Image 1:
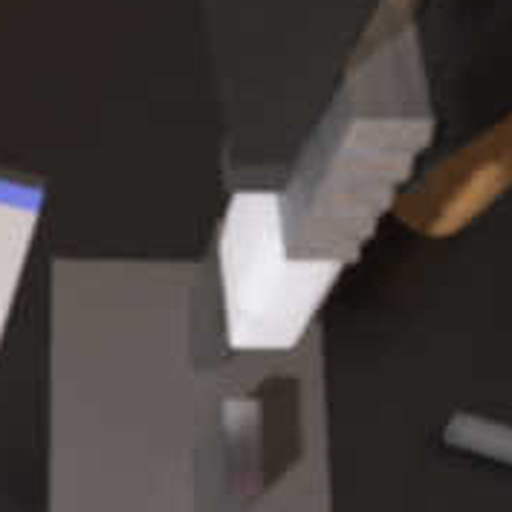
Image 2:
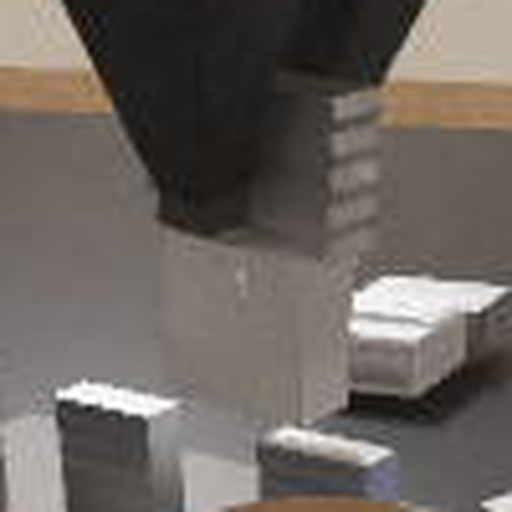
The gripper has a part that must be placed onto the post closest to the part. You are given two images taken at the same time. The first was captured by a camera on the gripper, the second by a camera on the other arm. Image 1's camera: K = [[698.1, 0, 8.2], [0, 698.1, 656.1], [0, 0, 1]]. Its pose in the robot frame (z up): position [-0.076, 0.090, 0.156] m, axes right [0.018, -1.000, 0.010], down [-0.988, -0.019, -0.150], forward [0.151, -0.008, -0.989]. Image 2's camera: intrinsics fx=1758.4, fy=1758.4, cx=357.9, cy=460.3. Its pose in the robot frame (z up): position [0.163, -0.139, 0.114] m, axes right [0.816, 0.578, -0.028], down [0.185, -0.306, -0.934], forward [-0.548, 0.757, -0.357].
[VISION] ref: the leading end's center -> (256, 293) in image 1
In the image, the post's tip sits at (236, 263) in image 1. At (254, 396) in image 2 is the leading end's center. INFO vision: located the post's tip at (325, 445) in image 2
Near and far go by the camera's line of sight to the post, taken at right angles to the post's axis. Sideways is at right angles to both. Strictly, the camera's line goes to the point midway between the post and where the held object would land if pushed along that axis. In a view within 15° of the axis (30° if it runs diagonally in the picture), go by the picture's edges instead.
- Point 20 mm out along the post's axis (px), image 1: (275, 182)
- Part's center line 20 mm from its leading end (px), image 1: (298, 203)
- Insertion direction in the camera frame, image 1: [-0.01, 0.15, 0.99]
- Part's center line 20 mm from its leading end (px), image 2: (258, 260)
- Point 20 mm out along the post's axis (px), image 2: (320, 307)
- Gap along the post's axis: 6 mm
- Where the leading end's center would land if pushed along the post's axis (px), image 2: (256, 435)
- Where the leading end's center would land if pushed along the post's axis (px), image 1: (246, 312)
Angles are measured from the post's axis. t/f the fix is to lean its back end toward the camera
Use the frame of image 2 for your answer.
false
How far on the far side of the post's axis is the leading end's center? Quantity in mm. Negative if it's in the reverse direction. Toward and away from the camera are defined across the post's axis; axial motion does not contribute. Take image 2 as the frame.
+6
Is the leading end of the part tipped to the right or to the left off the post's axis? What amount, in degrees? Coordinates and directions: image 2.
Left, 4.4°
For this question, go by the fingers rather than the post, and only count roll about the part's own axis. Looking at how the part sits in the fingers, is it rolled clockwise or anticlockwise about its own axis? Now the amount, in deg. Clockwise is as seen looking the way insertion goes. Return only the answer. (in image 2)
0.0°
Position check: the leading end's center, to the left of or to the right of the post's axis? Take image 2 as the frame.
Left
